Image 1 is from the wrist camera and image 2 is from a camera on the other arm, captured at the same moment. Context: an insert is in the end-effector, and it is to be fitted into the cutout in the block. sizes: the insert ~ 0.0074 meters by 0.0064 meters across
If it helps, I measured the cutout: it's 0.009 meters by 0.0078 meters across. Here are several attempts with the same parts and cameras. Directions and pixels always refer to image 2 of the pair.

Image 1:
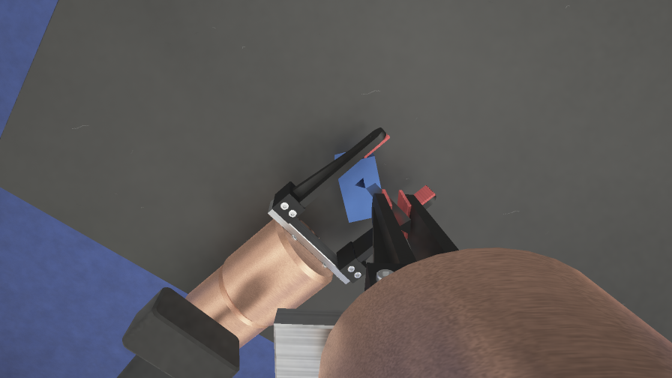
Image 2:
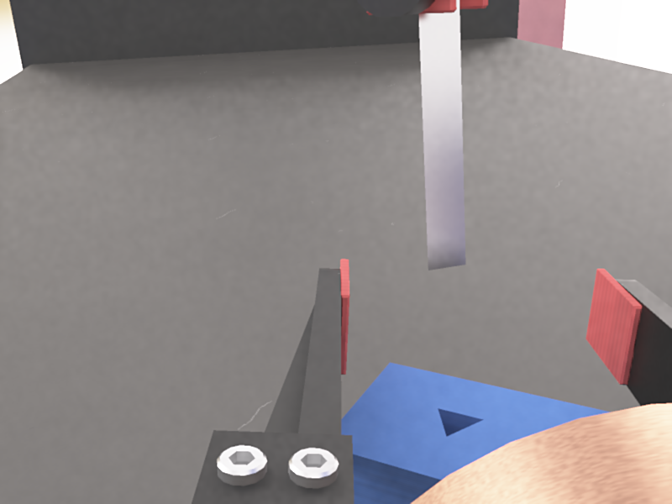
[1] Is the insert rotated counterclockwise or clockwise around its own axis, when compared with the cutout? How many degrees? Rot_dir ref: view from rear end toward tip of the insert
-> Clockwise, 13.1 degrees
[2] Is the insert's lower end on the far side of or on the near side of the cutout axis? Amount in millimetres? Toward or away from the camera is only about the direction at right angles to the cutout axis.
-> Far side, 8 mm
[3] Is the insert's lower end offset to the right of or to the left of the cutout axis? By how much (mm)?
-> Left, 3 mm
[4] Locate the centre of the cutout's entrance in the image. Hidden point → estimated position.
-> x=455, y=421
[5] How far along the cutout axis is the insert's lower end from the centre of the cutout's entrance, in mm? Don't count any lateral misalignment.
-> 28 mm

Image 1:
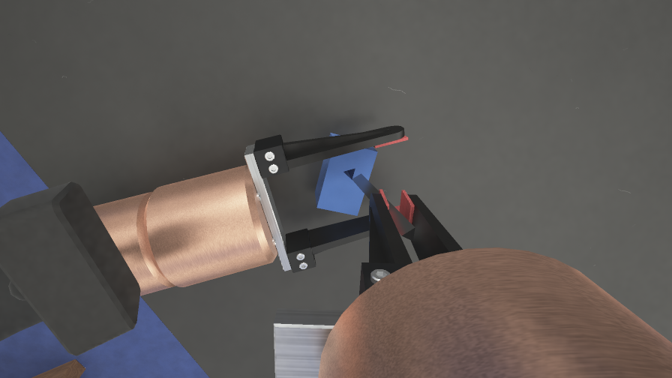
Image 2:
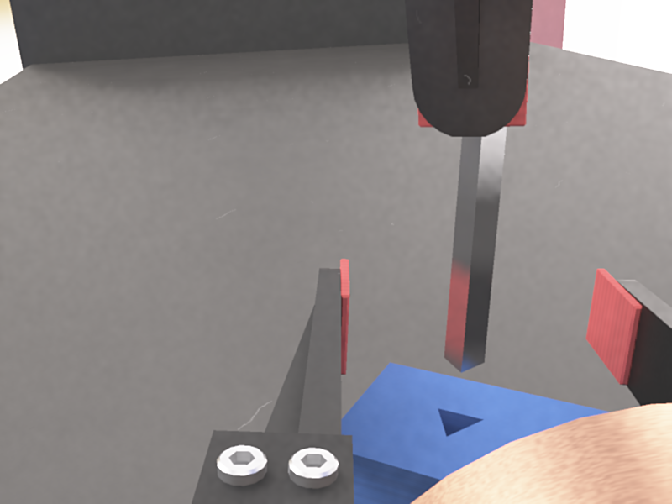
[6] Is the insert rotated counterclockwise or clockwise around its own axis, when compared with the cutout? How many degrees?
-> Counterclockwise, 13.0 degrees
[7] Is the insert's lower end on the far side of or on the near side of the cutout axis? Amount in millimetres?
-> Far side, 4 mm
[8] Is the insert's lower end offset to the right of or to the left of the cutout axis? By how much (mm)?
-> Right, 1 mm
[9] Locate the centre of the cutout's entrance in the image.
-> x=455, y=421
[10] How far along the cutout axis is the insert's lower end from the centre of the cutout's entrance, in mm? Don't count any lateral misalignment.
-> 10 mm

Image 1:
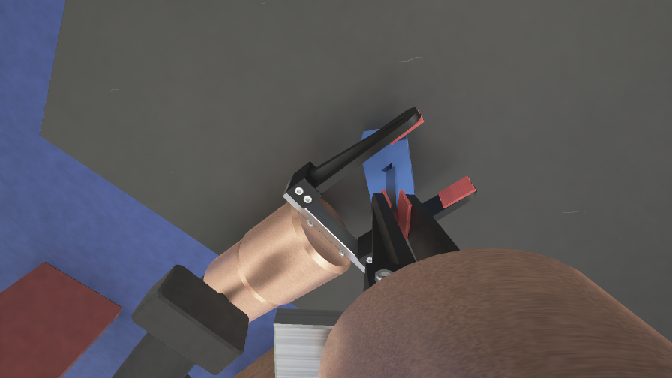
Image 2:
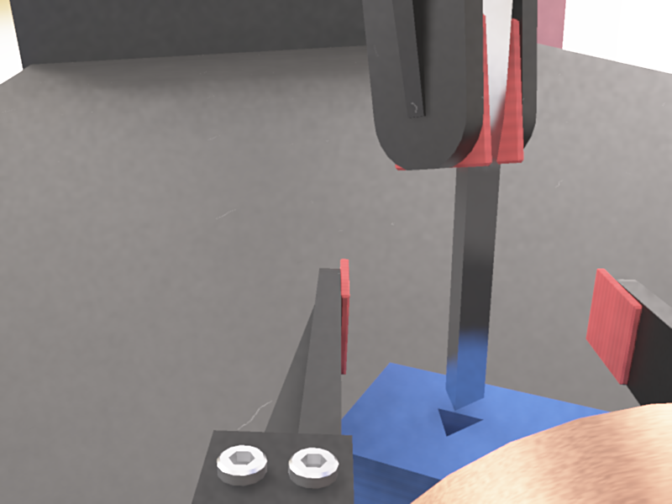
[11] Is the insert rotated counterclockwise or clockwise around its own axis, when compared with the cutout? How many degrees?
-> Counterclockwise, 2.3 degrees
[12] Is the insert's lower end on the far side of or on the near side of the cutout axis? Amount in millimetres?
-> Far side, 3 mm
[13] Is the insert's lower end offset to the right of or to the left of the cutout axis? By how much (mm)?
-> Right, 1 mm
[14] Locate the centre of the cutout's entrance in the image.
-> x=455, y=421
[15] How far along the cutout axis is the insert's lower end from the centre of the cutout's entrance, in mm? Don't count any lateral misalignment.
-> 3 mm

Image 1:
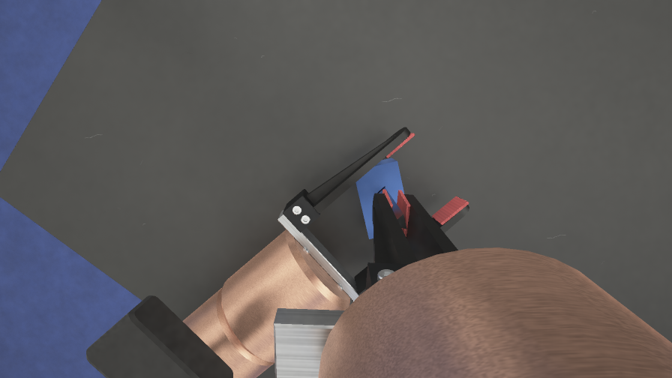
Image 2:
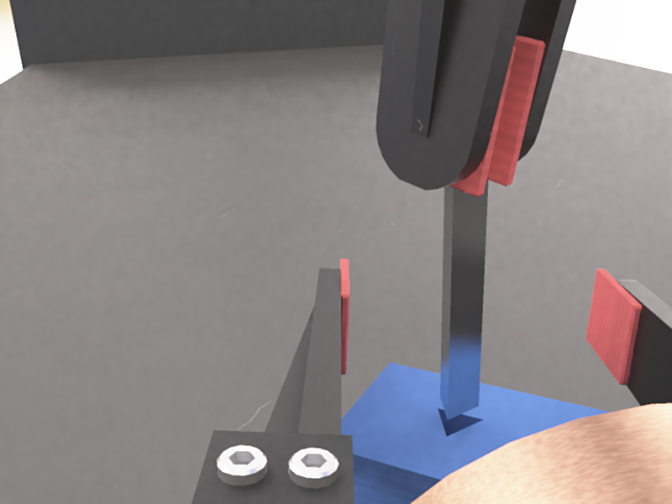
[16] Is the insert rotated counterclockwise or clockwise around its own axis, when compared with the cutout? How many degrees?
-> 0.0 degrees
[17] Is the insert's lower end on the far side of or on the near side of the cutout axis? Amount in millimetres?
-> 0 mm
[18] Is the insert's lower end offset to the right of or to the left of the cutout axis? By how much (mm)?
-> 0 mm
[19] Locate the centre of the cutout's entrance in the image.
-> x=455, y=421
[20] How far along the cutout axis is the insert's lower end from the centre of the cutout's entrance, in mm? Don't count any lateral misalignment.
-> 3 mm

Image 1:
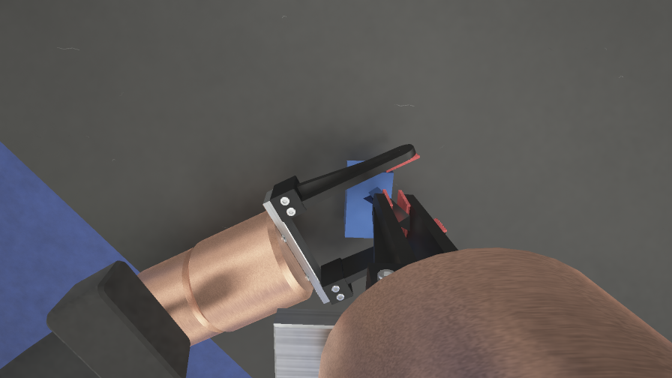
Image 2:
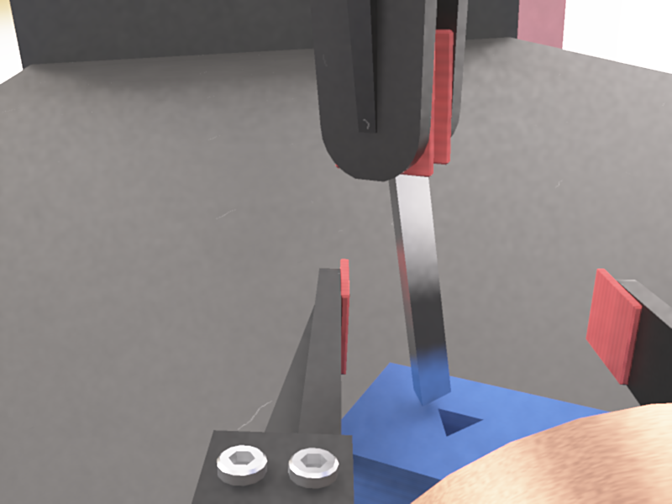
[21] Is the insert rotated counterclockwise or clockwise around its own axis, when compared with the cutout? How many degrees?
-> Counterclockwise, 4.9 degrees
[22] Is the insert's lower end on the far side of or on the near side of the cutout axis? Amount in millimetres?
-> Far side, 4 mm
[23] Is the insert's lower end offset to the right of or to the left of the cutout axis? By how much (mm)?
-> Left, 5 mm
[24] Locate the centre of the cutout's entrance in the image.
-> x=455, y=421
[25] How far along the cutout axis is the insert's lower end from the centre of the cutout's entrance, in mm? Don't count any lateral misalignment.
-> 3 mm
